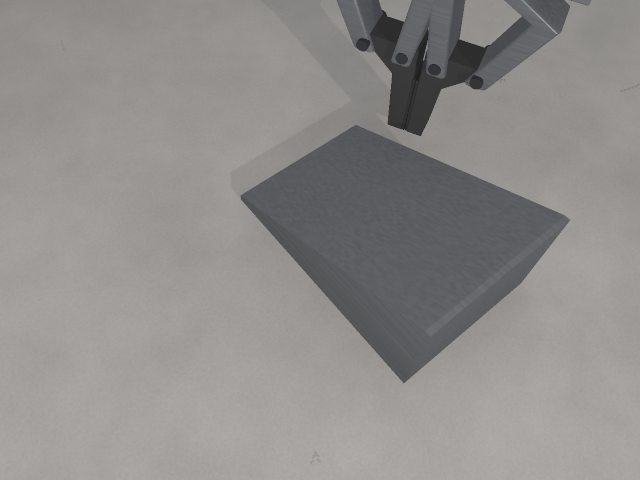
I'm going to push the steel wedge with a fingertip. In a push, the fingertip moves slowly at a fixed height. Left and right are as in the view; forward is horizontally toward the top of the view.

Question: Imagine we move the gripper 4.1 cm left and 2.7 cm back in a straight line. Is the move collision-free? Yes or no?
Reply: No
